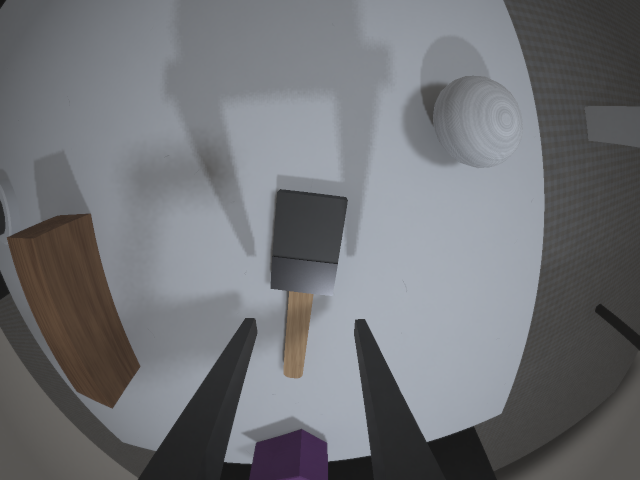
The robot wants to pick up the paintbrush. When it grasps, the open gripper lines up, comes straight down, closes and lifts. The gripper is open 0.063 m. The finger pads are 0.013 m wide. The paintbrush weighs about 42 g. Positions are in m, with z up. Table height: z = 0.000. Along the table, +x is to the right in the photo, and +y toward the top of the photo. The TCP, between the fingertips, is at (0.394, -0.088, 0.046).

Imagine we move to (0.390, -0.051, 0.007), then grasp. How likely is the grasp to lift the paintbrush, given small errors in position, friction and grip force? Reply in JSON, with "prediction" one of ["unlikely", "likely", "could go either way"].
{"prediction": "likely"}

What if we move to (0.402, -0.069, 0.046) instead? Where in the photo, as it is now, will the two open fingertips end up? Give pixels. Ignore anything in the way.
(265, 300) and (369, 300)

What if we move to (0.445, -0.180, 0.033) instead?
(331, 396) and (401, 392)
